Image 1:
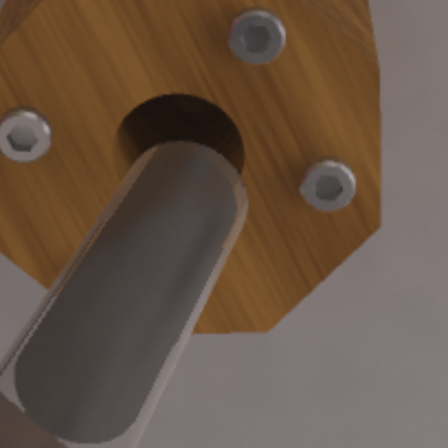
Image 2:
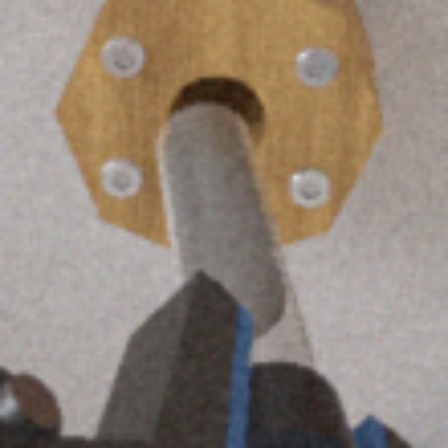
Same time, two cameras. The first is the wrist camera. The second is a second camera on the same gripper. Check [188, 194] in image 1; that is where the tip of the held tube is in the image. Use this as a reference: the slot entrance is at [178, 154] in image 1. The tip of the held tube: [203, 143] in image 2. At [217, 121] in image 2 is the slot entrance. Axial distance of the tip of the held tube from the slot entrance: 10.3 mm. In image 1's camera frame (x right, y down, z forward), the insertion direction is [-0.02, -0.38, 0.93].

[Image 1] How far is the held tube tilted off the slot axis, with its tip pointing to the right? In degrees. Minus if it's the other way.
+11.1
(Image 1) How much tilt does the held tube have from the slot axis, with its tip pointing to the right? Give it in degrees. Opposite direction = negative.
+11.1
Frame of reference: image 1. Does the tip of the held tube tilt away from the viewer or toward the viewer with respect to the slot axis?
toward
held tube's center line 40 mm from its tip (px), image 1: [75, 390]
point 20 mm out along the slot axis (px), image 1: [167, 233]
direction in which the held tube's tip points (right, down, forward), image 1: [0.18, -0.38, 0.91]
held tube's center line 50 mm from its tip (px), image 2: [251, 359]
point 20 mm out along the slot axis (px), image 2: [208, 177]
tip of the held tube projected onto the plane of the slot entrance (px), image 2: [208, 115]
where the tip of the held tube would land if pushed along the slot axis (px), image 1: [193, 156]
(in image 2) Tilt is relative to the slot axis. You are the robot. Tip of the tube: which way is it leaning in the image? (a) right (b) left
b
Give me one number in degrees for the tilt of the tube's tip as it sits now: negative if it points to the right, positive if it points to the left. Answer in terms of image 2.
+10.8°
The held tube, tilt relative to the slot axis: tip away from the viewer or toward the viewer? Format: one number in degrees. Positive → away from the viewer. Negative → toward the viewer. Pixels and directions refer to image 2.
-3.1
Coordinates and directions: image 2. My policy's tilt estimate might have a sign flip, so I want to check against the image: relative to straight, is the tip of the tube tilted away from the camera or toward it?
The tip is tilted toward the camera.
